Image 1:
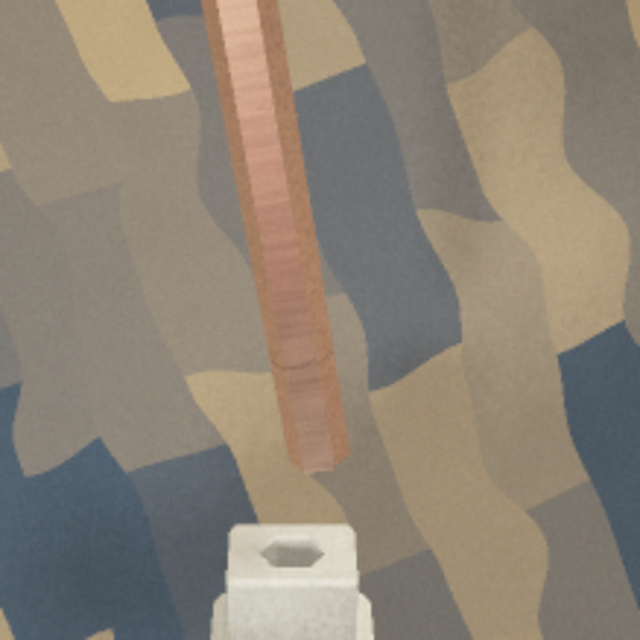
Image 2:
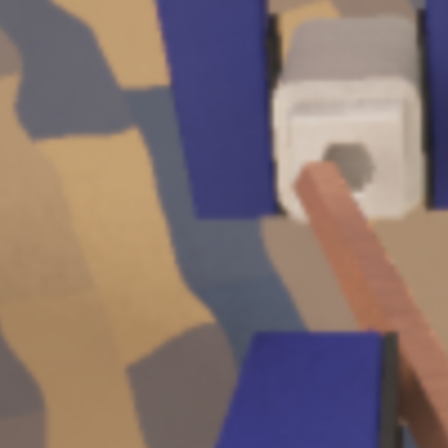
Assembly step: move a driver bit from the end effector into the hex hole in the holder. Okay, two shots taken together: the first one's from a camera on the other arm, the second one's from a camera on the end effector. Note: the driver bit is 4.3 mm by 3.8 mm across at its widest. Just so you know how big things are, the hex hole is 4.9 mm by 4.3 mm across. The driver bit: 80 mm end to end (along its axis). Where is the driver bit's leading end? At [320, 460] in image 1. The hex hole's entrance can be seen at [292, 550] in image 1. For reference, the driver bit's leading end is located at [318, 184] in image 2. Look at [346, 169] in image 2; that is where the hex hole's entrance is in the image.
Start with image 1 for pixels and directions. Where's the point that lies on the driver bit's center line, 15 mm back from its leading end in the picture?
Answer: [283, 249]
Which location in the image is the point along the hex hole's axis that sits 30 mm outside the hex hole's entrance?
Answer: [292, 121]
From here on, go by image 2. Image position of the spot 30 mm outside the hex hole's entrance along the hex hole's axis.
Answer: [335, 277]
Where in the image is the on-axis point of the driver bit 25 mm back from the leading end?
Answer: [367, 275]
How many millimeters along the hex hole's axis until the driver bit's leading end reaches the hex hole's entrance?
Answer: 8 mm
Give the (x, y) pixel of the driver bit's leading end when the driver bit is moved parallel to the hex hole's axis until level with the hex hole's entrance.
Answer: [322, 160]
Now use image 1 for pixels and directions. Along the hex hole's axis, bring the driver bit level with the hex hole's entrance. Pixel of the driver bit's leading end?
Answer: [318, 556]
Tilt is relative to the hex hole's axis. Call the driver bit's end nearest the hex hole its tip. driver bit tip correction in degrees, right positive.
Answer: -10
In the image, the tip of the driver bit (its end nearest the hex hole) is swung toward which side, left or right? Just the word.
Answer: right
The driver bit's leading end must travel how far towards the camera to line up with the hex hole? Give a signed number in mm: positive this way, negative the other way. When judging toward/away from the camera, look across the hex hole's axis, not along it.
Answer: -1
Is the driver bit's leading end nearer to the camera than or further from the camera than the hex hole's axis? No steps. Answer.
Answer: nearer
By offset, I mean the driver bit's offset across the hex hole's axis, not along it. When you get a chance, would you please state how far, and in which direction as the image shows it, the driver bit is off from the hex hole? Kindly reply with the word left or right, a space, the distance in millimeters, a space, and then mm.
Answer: right 2 mm
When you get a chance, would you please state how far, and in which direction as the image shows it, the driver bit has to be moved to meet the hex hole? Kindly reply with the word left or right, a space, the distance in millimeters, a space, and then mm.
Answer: left 2 mm
